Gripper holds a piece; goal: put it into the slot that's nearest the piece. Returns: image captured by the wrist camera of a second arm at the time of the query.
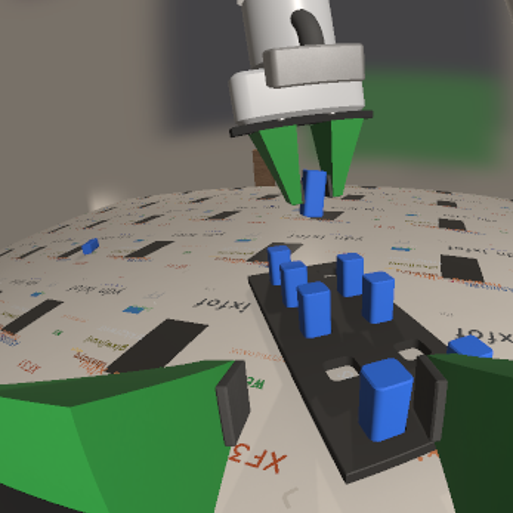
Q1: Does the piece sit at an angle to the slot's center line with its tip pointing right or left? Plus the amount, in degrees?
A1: 6.9° left

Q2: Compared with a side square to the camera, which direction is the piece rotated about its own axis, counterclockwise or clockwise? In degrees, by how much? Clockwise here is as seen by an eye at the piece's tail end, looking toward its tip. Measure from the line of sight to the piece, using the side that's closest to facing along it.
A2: Hard to tell from this view: somewhere between 3.0° counterclockwise and 38.0° counterclockwise. A closer look or another angle would help.

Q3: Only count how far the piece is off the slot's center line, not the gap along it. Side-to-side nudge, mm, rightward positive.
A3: 12 mm

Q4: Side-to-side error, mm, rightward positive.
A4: -12 mm

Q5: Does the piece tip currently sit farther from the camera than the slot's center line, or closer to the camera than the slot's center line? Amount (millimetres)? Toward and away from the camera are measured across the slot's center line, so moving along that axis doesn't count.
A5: Can't tell exactly from this view: somewhere between 1 mm farther and 14 mm farther. A closer look or another angle would help.

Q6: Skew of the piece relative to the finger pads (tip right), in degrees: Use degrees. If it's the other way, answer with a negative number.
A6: -13.2

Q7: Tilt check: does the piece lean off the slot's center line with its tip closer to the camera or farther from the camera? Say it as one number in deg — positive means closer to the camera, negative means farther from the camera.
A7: +2.1

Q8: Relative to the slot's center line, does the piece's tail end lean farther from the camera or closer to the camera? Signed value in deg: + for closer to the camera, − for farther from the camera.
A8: -2.1

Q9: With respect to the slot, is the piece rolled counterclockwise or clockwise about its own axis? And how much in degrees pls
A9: Can't tell exactly from this view: somewhere between 18.0° clockwise and 17.0° counterclockwise. A closer look or another angle would help.
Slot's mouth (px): [329, 272]
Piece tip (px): [310, 215]
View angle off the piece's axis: 80.4°
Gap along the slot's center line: 42 mm
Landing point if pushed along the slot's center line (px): [313, 270]
